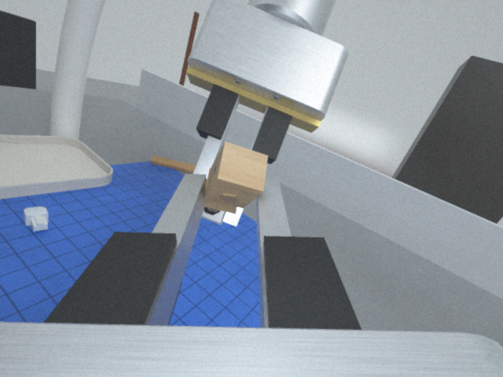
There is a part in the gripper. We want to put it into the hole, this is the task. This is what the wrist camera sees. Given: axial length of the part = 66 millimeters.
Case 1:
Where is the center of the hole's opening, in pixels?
(212, 205)
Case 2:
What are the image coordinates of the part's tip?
(213, 204)
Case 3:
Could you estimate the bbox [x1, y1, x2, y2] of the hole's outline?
[203, 196, 221, 214]
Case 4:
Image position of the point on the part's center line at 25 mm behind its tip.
(222, 192)
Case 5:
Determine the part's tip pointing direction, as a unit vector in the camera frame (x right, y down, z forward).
[-0.36, 0.33, 0.87]
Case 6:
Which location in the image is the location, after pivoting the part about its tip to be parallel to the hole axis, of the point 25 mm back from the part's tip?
(212, 201)
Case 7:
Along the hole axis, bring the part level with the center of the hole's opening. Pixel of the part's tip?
(214, 205)
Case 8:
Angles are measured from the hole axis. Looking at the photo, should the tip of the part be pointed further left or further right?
It should be pointed further right.
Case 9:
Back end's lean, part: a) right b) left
a
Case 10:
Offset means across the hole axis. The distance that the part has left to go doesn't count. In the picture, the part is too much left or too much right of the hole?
Too much right
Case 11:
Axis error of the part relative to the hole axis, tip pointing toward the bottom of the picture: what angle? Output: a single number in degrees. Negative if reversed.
+13.5
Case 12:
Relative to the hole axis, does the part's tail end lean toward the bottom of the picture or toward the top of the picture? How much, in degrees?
13.5° up
